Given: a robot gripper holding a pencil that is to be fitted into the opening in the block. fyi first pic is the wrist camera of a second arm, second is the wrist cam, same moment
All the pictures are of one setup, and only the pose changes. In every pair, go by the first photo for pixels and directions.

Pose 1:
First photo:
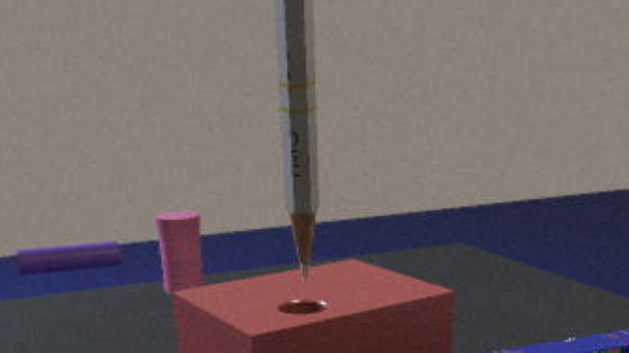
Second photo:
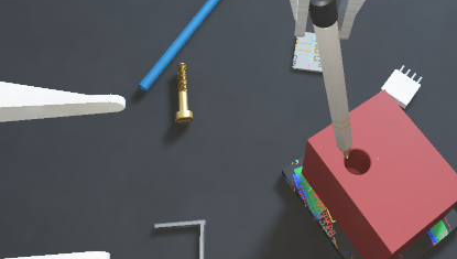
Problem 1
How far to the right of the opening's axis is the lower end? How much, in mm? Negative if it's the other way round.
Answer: 1.1

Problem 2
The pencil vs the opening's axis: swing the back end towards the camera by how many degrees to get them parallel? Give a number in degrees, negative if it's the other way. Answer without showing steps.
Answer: -11

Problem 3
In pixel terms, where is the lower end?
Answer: (305, 279)

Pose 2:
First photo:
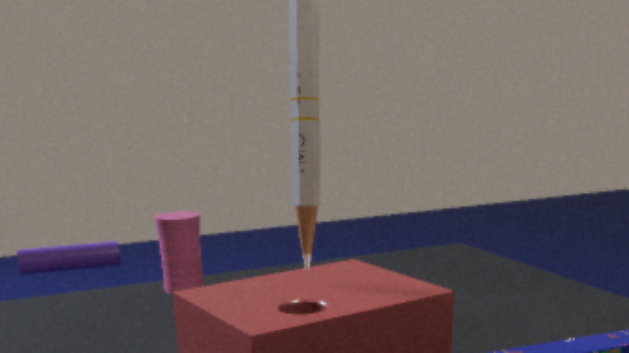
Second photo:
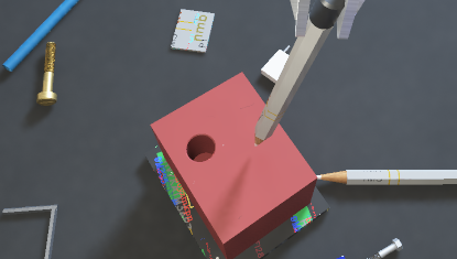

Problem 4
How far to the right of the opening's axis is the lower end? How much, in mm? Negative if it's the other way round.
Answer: 1.9

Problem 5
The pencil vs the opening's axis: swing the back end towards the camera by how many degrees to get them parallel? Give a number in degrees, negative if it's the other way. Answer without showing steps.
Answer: 10

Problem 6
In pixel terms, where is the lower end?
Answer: (307, 270)

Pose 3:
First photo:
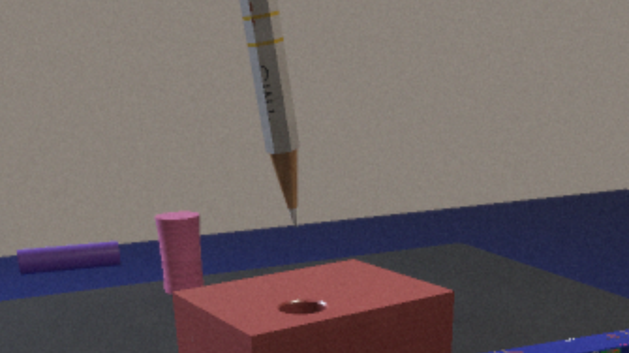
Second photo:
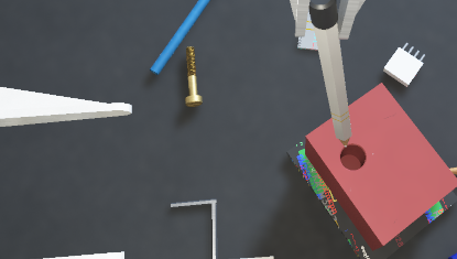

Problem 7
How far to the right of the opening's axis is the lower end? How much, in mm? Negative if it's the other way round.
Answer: -1.2

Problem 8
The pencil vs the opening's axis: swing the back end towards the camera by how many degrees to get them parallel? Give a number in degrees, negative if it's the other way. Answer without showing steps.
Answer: -6

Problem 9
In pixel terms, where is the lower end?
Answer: (295, 226)

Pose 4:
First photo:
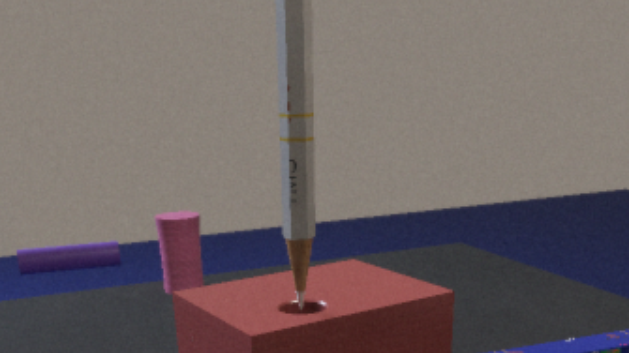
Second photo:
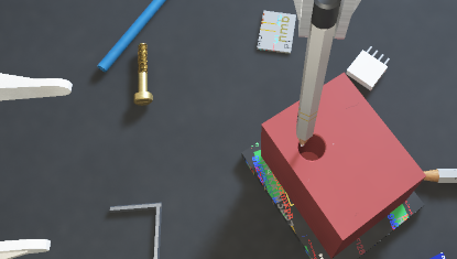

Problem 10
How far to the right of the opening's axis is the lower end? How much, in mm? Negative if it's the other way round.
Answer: -0.5

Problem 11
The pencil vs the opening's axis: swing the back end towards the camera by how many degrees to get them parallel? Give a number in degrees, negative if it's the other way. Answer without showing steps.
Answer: -1

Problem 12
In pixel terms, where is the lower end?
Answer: (300, 308)
